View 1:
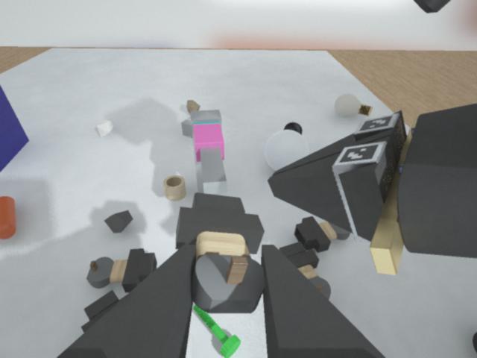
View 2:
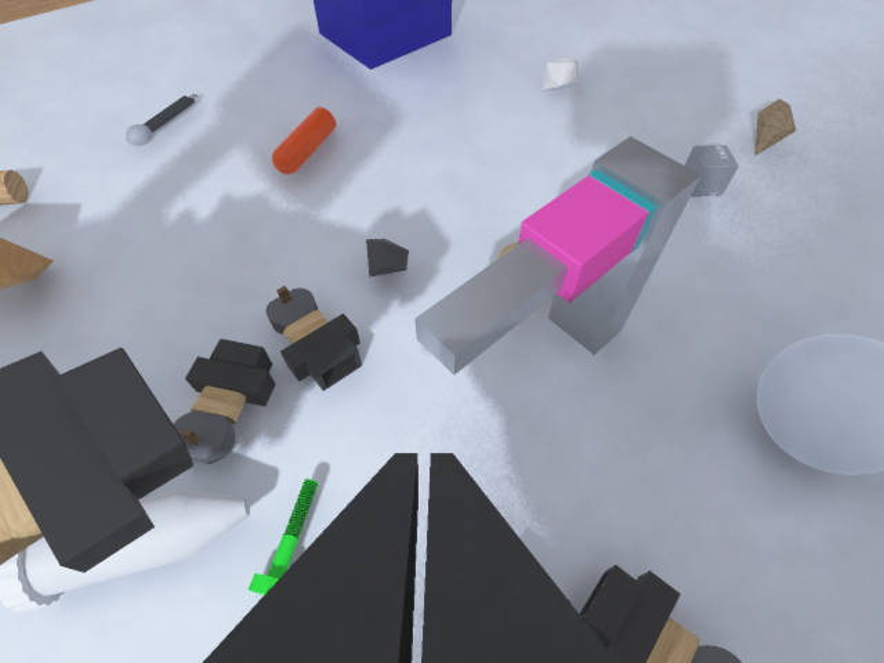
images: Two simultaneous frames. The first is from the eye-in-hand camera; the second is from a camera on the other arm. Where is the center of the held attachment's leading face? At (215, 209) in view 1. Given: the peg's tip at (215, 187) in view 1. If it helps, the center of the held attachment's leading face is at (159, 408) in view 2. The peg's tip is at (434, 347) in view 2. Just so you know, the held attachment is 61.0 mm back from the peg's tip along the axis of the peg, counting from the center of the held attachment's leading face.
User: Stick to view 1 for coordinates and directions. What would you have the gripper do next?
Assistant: Tilt the held attachment's tail end 9.9° away from the viewer, pivoting on its leading end. Turn it 14.6° anticlockwise, as seen from its tail end. Shift the held attachment 2 mm to the right and 39 mm away from the viewer. Then slide it straight on.
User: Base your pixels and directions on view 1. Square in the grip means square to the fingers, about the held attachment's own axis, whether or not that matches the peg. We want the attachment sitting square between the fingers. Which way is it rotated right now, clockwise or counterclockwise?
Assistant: Right now it's rotated clockwise, by 13.9°.
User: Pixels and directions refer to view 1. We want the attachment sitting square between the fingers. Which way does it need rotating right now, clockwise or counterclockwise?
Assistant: It needs rotating counterclockwise, by 13.9°.
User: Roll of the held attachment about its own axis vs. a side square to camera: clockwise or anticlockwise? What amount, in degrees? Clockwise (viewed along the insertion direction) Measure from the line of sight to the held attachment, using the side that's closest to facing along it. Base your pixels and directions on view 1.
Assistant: clockwise, 20.0°
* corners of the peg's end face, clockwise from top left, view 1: (203, 183), (226, 181), (226, 192), (204, 194)
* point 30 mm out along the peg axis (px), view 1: (219, 218)
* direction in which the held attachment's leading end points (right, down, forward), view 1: [-0.17, -0.47, 0.87]
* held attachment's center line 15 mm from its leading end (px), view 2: (67, 457)
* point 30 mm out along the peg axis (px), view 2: (348, 412)
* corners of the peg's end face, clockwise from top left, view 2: (414, 318), (454, 355), (454, 375), (416, 339)
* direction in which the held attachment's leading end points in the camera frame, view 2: [0.72, -0.46, 0.52]
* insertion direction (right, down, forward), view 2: [0.74, -0.55, 0.37]
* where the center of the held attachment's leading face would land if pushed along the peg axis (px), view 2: (419, 241)
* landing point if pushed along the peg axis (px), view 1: (206, 140)
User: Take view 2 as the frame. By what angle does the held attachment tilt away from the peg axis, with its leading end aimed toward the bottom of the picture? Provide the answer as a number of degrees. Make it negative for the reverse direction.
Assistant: 4.3
